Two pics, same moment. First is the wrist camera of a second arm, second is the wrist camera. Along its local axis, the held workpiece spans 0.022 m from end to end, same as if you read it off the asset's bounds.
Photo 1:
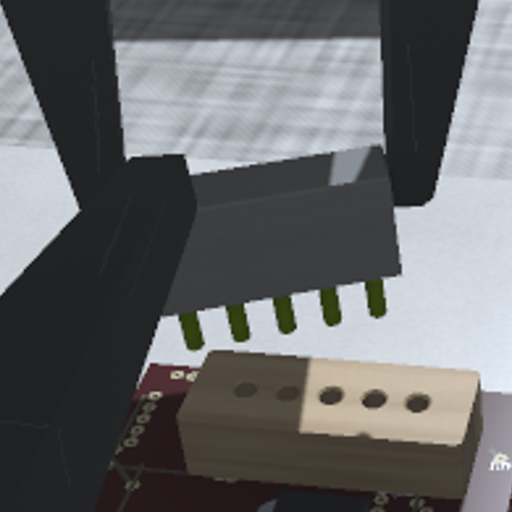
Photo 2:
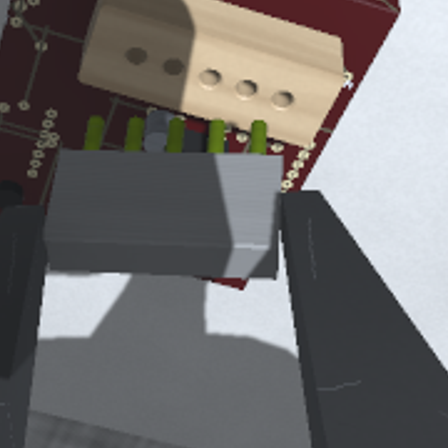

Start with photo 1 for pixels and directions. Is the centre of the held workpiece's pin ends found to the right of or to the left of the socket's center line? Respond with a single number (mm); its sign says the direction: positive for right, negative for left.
-4
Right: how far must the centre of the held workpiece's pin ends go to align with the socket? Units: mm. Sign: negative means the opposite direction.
4
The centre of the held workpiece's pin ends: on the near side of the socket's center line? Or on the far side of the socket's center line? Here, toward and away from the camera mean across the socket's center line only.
far side
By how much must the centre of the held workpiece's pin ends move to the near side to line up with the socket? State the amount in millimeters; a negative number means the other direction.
1
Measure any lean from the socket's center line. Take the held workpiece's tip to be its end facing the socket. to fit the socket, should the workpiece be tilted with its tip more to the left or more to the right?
left
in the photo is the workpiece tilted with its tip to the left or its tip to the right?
right
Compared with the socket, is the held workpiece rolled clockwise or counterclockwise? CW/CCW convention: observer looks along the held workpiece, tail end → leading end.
counterclockwise
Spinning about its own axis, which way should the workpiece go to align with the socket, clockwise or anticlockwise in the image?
It should go clockwise.
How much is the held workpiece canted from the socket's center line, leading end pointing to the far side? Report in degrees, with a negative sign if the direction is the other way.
5.7
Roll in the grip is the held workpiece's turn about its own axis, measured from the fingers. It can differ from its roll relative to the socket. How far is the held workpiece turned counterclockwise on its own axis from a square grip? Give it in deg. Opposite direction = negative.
0.2
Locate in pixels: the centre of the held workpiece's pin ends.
[287, 328]
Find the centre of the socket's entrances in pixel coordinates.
[330, 395]
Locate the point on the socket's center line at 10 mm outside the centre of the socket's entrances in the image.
[322, 328]
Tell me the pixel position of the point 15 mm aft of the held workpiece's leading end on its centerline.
[267, 228]
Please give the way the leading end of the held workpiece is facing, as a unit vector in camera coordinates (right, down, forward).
[0.02, 0.75, 0.66]
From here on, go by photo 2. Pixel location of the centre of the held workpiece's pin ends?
[177, 123]
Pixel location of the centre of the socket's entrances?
[210, 79]
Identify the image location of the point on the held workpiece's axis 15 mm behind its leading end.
[165, 215]
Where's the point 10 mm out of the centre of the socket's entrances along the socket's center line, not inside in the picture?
[207, 128]
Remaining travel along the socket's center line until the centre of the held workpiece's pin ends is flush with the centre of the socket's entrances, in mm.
10 mm
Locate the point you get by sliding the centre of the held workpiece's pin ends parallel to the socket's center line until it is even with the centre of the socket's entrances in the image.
[181, 74]
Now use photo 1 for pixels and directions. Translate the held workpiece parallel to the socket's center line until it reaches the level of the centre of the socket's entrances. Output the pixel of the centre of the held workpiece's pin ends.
[297, 395]
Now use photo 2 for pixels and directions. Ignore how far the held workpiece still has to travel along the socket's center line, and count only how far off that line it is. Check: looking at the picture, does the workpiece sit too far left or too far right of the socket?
Too far left
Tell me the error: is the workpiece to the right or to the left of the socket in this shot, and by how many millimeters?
To the left, 4 millimeters
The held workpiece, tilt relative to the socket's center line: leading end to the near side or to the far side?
near side
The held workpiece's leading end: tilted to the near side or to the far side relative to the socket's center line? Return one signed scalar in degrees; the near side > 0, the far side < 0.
5.8
